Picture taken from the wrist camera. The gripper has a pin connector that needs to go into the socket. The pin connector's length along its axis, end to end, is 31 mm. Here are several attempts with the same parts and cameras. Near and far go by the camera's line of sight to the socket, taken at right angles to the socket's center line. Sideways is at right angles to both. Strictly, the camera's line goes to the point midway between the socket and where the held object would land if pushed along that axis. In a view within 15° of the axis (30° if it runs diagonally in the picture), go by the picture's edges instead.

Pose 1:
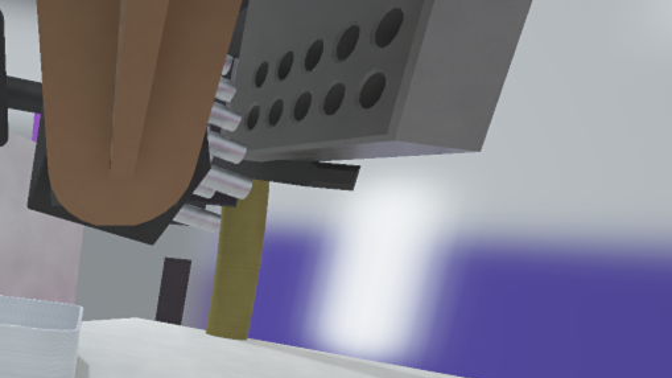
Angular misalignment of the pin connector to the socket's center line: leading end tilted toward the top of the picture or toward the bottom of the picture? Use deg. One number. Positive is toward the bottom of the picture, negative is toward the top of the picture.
+11
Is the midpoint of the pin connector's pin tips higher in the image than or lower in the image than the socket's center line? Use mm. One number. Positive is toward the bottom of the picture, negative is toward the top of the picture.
+10.9
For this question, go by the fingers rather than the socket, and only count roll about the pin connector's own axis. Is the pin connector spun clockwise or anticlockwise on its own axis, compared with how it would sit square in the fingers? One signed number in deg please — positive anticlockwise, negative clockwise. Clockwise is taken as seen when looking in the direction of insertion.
-5
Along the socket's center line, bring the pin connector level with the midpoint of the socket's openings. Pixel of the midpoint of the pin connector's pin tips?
x=293, y=149

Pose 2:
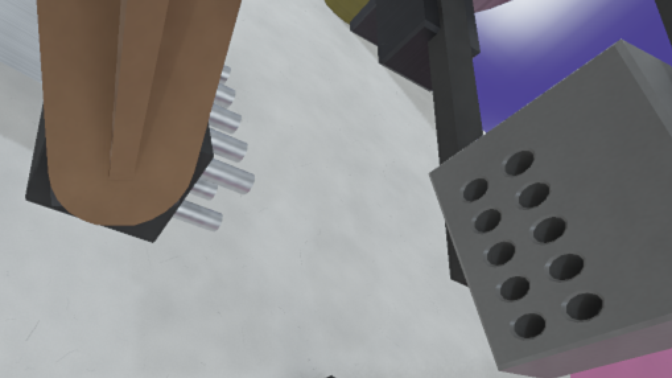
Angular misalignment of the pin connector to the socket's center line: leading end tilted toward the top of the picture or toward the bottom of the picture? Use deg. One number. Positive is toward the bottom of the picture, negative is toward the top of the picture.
+4
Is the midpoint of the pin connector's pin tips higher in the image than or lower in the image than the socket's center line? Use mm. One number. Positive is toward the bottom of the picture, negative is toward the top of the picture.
-0.9
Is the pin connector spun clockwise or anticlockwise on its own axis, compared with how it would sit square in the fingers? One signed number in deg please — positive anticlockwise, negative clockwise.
0
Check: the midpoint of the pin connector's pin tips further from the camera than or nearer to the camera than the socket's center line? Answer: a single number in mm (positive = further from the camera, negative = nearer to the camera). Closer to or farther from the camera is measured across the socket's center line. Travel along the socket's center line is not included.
+13.1
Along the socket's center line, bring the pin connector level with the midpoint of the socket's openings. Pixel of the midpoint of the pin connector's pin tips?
x=464, y=219

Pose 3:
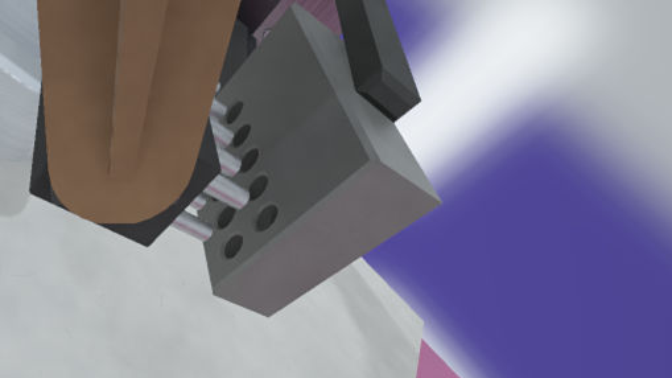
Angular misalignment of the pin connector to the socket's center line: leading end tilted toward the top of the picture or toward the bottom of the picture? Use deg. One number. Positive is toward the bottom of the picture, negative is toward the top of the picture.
+1
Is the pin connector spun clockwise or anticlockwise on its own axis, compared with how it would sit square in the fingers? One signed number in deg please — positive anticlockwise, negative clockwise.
0
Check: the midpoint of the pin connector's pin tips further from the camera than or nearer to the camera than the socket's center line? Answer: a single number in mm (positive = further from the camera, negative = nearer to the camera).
-5.1
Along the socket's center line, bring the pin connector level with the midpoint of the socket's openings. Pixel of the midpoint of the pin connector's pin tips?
x=247, y=177

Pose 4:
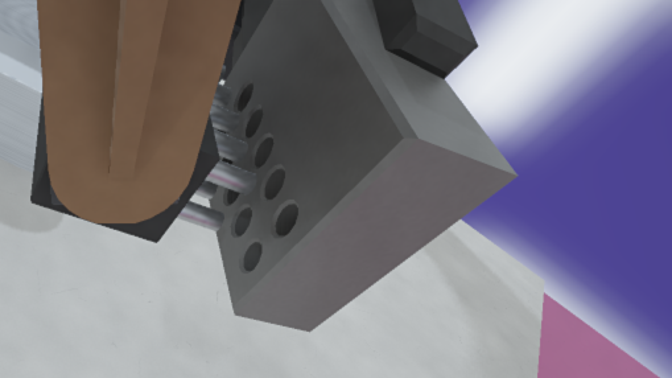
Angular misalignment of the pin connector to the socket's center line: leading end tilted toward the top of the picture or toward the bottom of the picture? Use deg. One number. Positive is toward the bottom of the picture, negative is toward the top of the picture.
+3
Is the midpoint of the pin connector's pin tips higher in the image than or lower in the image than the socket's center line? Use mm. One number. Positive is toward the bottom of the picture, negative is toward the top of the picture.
-2.8
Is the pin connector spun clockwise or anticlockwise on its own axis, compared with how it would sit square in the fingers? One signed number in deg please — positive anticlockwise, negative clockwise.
0
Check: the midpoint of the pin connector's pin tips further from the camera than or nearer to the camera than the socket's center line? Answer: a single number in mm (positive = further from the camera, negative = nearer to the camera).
+6.7
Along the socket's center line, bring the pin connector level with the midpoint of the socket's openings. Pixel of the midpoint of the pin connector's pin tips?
x=236, y=149

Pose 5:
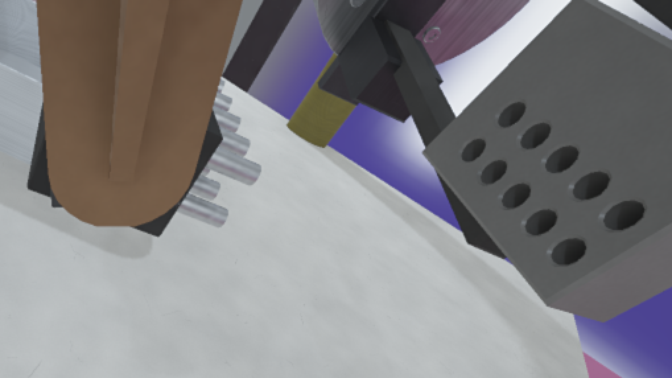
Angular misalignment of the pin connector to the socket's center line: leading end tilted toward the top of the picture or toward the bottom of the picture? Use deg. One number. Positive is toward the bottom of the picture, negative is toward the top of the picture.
+4
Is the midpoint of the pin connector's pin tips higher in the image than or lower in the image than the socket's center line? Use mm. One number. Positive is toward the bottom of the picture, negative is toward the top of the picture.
+11.9
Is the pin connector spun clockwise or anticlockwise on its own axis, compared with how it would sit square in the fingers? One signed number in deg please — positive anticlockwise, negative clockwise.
+7
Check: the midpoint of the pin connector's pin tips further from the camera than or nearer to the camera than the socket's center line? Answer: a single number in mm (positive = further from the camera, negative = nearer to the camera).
+4.6
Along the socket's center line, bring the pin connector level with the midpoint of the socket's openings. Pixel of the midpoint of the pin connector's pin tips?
x=470, y=229

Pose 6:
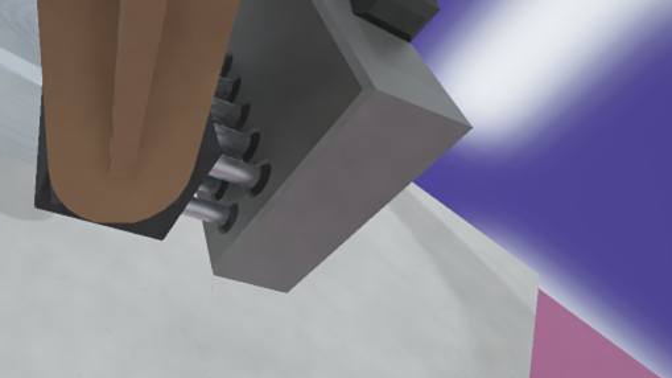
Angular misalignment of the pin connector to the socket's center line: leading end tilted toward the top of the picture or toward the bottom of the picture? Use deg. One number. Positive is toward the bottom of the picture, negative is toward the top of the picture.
0
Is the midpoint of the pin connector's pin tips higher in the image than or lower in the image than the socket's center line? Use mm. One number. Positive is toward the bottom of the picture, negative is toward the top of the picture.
0.0
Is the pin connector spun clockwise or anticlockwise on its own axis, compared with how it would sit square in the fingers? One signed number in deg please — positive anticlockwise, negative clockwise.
0
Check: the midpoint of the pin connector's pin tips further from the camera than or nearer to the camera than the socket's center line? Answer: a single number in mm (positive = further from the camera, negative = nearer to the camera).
0.0
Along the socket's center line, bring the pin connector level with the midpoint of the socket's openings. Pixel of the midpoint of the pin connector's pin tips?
x=225, y=138

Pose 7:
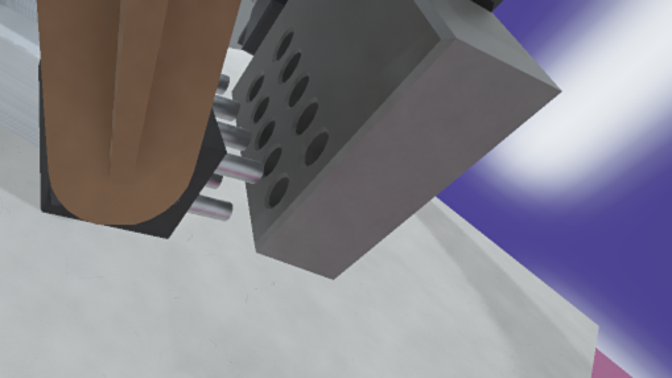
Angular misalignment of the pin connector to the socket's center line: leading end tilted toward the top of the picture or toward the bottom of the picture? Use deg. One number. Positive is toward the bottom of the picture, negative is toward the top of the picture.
-4
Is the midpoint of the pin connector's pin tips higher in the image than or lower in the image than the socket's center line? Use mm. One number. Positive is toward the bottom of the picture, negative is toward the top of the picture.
+6.0
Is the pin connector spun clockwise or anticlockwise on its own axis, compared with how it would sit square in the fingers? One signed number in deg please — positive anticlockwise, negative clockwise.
0
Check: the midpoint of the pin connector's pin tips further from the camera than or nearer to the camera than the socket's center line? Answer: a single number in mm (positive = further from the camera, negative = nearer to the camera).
+2.8
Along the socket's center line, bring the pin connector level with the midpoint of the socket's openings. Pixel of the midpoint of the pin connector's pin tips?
x=254, y=146

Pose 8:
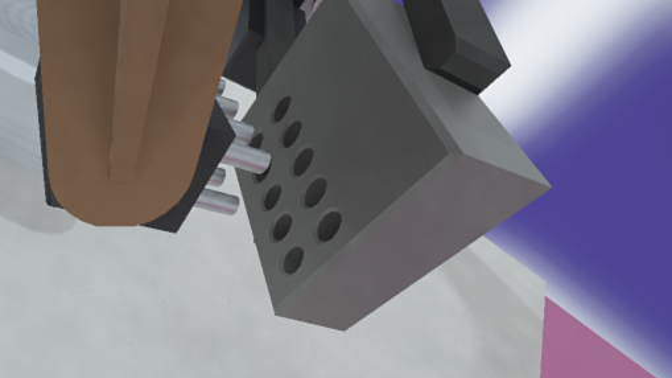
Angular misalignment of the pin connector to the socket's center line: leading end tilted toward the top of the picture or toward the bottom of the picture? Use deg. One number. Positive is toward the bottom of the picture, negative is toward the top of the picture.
-2
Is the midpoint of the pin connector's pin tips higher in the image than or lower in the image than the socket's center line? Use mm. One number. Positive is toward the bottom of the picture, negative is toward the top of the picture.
-3.8
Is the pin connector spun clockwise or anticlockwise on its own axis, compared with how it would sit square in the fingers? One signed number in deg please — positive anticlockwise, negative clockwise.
+6
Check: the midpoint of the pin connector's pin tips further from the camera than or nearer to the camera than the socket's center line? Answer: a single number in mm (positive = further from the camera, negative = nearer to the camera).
+4.9
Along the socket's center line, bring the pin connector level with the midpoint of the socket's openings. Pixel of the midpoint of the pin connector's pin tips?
x=281, y=153
